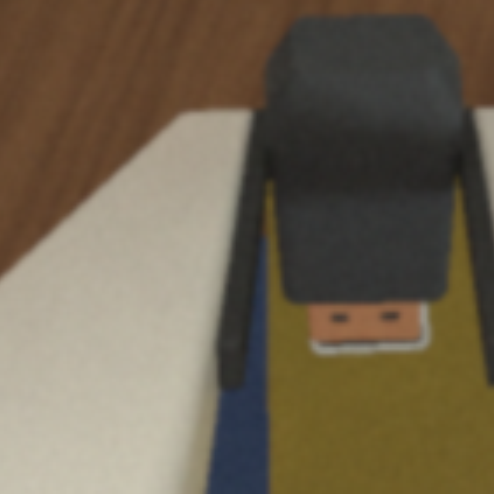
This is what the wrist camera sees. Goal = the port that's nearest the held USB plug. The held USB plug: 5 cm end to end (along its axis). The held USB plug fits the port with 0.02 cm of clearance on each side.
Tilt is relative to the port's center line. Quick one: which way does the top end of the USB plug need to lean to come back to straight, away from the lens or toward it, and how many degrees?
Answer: Toward the lens, 6°
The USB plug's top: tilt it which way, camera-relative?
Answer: Toward the camera.
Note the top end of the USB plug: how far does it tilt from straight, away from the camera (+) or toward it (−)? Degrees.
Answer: 6°
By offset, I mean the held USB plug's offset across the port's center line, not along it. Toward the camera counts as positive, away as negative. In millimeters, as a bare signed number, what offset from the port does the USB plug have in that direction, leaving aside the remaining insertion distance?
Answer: 4.4
